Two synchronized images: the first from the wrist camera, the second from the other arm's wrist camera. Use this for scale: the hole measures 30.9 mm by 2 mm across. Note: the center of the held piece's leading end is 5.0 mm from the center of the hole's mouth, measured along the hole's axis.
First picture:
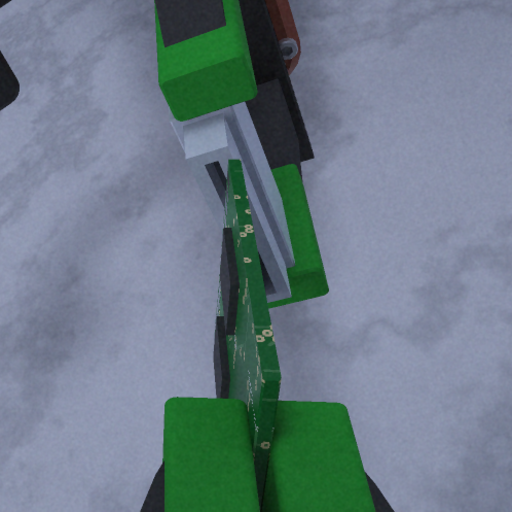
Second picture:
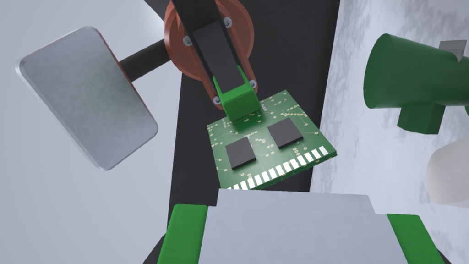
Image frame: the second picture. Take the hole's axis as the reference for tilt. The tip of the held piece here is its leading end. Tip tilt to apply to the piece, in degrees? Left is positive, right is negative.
+14°
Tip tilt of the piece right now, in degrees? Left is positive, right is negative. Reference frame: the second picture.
-14°
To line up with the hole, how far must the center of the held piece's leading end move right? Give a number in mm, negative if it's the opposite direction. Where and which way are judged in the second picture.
+2.1
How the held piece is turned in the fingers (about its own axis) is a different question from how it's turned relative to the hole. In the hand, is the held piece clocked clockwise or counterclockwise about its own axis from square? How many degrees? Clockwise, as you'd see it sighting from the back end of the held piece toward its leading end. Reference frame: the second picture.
0°
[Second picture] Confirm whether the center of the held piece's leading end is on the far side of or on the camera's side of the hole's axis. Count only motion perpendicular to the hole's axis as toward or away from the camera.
Camera's side
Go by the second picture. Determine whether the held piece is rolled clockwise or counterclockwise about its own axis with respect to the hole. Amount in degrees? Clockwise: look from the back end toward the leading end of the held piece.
22° clockwise
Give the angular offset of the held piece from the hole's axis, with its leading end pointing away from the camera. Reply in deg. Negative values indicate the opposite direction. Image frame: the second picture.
-1
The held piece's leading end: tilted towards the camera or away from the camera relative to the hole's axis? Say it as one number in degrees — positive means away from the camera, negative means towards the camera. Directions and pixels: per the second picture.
-1
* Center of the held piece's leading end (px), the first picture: [226, 254]
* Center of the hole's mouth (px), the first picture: [243, 234]
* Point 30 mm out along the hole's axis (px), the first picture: [271, 419]
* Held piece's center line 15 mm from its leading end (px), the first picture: [234, 323]
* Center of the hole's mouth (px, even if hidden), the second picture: [291, 200]
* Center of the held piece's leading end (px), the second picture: [280, 178]
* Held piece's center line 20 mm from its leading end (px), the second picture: [261, 138]
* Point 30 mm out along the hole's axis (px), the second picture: [283, 132]
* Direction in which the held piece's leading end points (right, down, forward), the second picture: [0.19, 0.49, -0.85]
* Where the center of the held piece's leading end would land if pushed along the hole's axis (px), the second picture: [282, 192]
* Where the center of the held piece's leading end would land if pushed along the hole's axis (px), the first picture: [223, 228]
